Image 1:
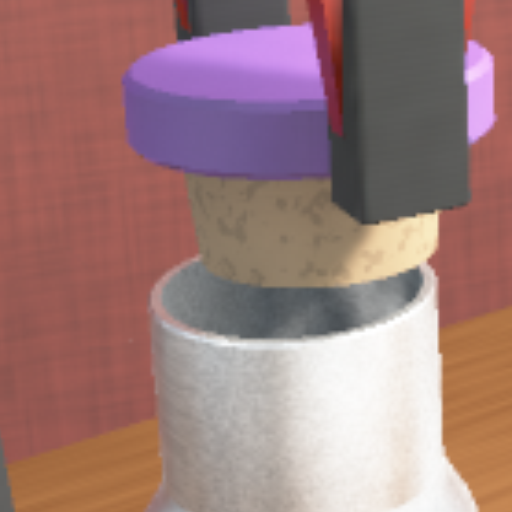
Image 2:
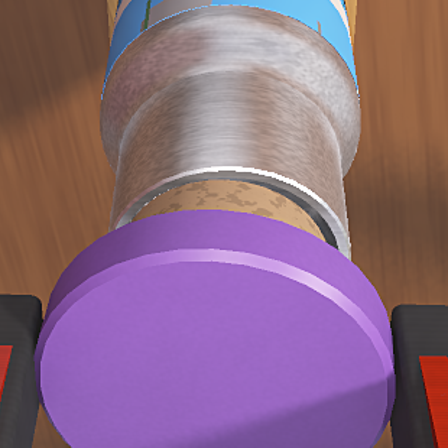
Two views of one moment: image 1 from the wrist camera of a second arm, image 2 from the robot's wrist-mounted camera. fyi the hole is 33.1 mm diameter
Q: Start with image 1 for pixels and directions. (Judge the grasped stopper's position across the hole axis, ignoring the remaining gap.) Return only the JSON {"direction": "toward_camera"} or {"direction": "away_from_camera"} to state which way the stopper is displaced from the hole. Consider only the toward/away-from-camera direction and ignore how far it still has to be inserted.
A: {"direction": "away_from_camera"}
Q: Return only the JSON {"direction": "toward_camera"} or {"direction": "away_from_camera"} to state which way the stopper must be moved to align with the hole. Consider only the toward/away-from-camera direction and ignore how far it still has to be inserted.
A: {"direction": "toward_camera"}
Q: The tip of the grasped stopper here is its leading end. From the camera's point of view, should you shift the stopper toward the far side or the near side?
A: The near side
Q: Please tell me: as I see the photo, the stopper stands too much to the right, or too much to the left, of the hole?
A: Too much to the right
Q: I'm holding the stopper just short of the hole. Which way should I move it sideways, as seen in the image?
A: Left.
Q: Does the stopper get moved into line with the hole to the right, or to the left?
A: left
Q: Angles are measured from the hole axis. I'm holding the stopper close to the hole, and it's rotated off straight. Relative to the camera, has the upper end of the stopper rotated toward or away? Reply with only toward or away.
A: away
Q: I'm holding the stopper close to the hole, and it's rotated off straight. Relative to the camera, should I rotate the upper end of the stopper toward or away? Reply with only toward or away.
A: toward
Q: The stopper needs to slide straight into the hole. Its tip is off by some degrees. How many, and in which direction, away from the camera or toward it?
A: 3 degrees, toward the camera.
